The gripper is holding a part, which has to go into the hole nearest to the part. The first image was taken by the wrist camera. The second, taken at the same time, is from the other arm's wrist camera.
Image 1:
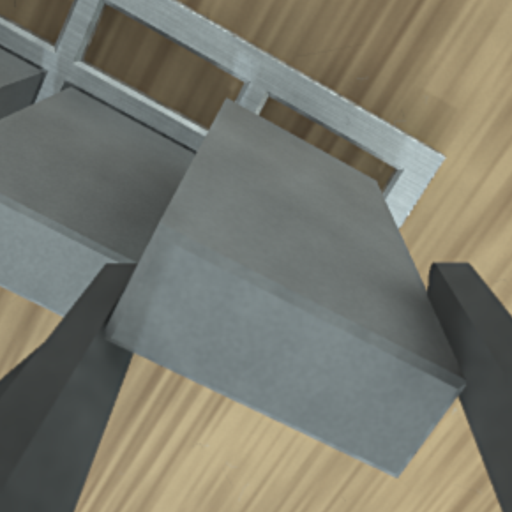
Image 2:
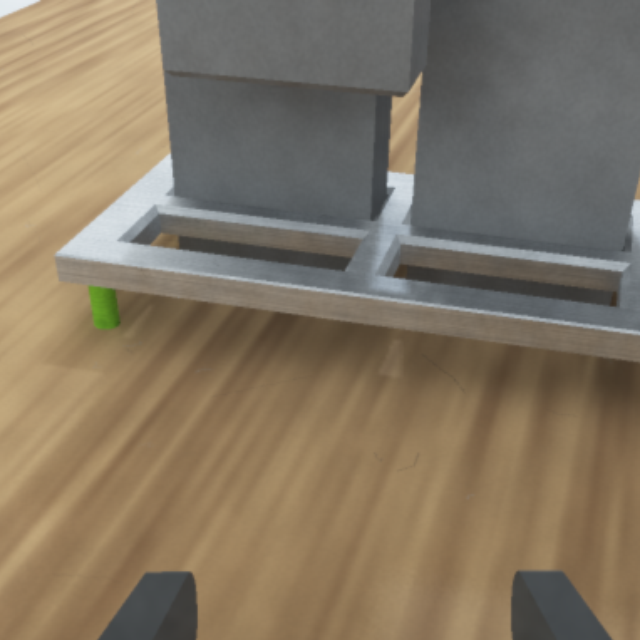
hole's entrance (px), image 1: [319, 160]
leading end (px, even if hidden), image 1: [286, 168]
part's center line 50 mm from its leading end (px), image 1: [286, 230]
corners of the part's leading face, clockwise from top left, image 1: [228, 103], [369, 181], [340, 228], [202, 154]
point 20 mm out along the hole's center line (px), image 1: [321, 177]
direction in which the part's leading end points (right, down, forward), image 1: [0.01, -0.37, 0.93]
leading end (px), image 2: [296, 74]
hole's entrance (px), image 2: [246, 235]
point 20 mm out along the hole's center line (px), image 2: [241, 121]
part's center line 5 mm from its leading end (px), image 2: [296, 40]
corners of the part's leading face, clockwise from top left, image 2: [172, 75], [200, 54], [418, 73], [402, 97]
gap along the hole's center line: 28 mm
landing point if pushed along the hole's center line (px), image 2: [297, 241]
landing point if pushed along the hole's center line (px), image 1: [287, 144]
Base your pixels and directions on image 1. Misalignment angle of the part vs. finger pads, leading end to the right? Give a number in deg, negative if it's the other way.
0
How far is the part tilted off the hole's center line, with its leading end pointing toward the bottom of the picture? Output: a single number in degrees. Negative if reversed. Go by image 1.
0
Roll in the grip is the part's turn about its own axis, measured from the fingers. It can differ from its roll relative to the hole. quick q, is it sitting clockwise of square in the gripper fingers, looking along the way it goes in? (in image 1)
yes
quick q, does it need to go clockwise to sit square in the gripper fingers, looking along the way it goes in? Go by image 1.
no
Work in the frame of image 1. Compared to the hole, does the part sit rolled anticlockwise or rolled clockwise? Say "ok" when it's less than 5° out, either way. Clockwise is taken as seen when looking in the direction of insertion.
ok
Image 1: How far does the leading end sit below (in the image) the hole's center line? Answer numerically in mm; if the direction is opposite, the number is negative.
-4
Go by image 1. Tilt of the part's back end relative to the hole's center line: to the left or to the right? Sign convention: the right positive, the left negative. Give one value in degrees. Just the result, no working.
1
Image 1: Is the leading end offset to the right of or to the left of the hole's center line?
left
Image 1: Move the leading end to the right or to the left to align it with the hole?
right
